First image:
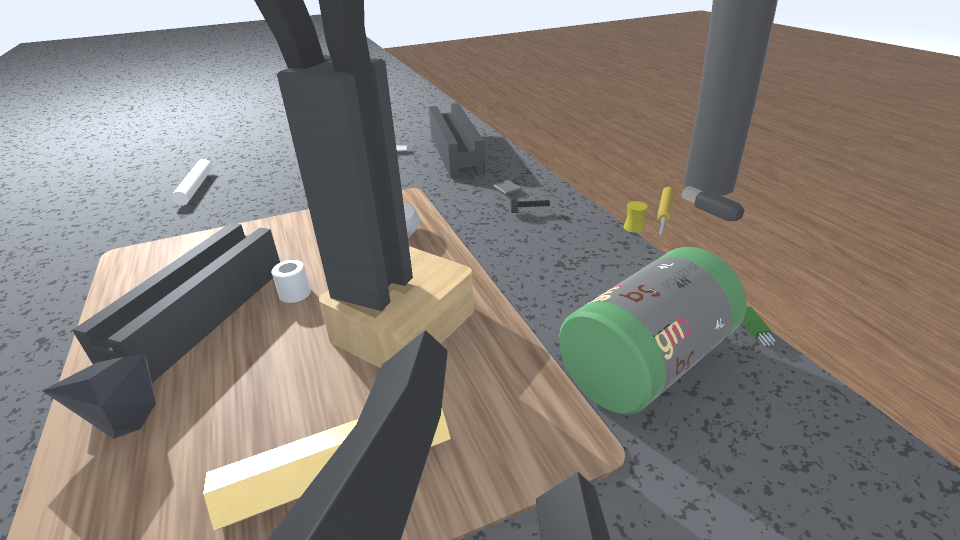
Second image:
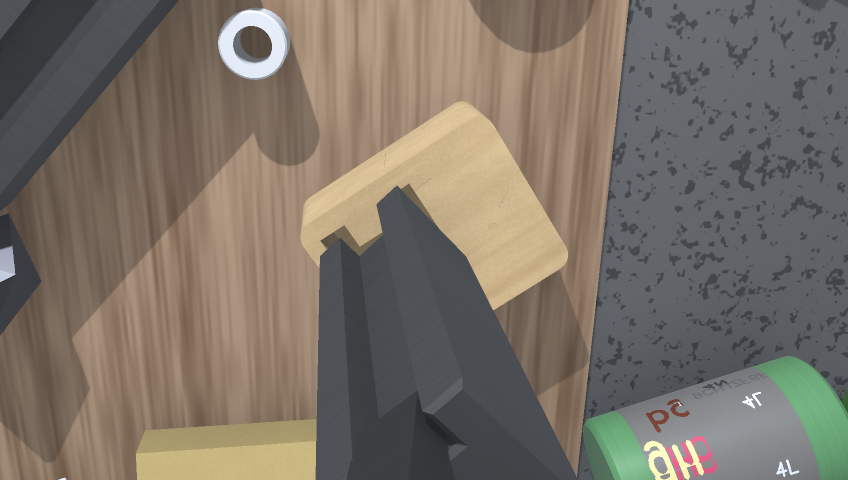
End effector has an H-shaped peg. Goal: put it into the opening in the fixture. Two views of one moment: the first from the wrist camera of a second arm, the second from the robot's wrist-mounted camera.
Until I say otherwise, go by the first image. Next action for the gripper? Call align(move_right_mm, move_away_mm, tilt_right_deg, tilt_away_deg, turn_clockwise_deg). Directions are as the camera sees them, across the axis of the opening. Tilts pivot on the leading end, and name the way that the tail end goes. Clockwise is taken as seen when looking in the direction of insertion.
align(0.0, -0.2, 0, 0, 10)
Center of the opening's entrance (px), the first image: (373, 292)
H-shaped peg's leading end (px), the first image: (372, 289)
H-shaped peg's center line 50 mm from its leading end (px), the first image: (359, 214)
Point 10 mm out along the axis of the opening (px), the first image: (370, 278)
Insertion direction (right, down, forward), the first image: [0.03, 0.83, 0.56]
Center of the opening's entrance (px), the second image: (393, 253)
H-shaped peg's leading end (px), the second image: (393, 255)
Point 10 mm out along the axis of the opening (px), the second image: (395, 263)
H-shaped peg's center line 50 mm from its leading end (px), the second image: (409, 317)
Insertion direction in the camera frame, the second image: [-0.12, -0.33, 0.94]
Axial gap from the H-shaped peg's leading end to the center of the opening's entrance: 2.1 mm
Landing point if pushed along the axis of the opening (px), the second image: (393, 252)
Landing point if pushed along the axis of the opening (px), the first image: (373, 291)
